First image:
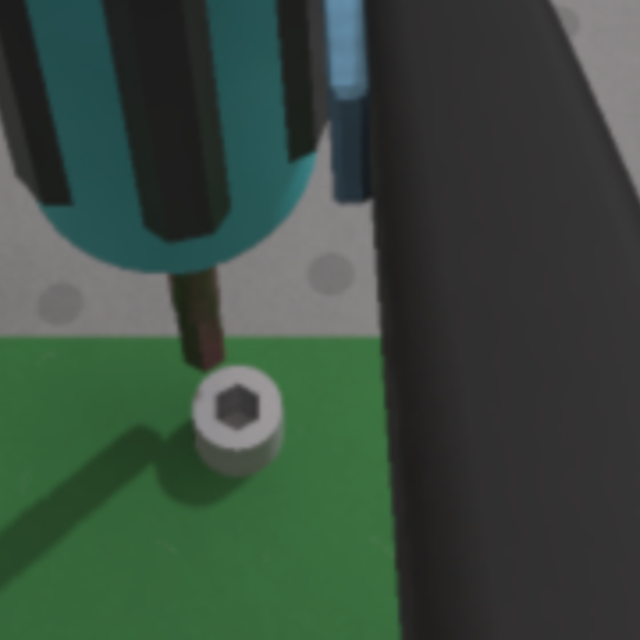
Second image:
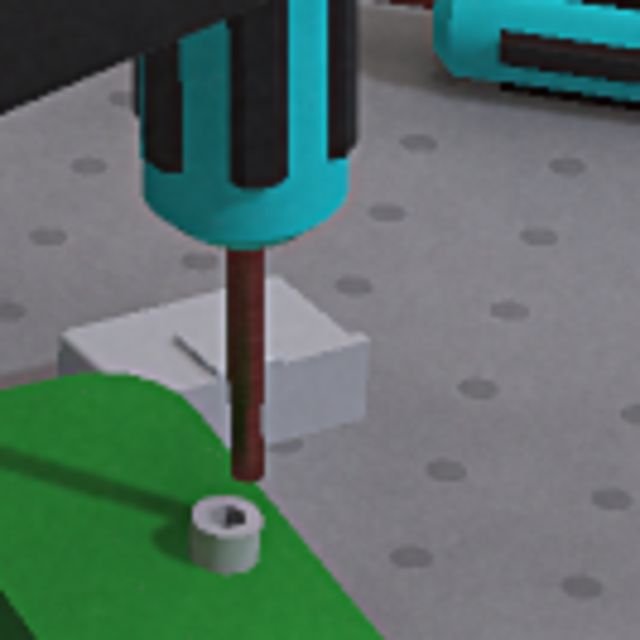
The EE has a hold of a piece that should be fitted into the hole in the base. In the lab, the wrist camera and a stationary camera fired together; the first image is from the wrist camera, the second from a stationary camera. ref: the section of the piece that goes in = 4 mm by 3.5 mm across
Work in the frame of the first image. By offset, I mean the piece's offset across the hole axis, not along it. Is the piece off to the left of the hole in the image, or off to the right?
It's off to the left.
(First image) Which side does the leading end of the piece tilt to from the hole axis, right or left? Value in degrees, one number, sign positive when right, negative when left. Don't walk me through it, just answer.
2
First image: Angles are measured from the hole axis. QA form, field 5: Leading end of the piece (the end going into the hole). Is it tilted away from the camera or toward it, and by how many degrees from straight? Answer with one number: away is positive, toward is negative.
5°
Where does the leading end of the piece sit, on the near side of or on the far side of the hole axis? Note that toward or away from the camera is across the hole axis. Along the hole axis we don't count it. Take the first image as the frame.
Far side
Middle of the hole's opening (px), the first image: (237, 407)
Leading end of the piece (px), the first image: (204, 351)
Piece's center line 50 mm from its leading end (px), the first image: (155, 42)
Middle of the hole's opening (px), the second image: (227, 516)
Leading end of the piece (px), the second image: (247, 474)
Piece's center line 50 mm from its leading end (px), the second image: (244, 77)
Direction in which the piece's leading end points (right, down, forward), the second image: [0.06, 0.83, 0.56]
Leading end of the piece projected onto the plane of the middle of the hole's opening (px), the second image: (245, 495)
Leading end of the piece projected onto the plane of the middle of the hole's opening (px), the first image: (205, 368)
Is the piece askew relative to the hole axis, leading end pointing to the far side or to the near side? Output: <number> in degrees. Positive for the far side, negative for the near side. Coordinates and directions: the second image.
1
